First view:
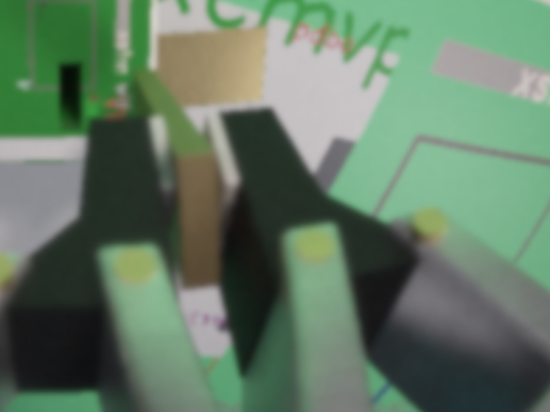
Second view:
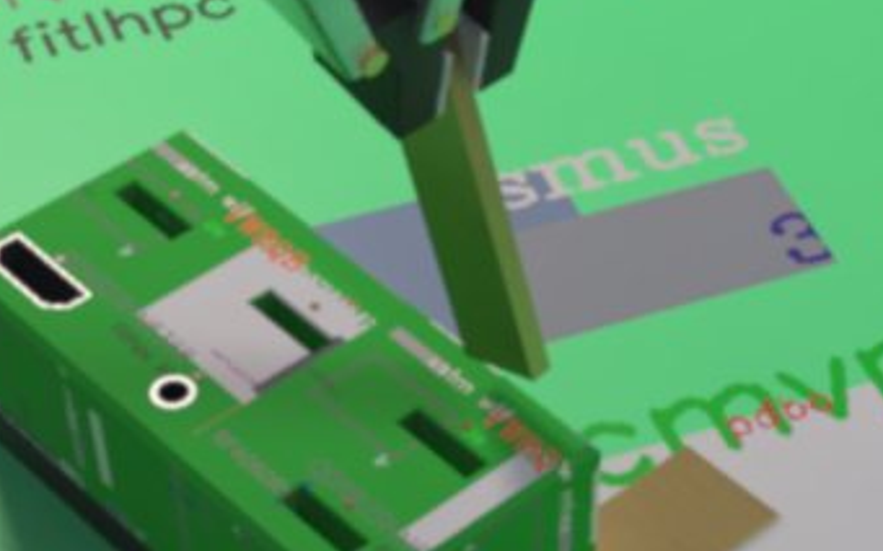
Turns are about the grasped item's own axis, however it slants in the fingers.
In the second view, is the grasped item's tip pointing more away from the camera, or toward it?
Away
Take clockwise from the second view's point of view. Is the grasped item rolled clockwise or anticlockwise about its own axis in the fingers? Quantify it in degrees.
4 degrees anticlockwise
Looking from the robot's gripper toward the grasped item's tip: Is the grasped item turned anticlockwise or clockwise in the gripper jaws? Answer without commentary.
Anticlockwise
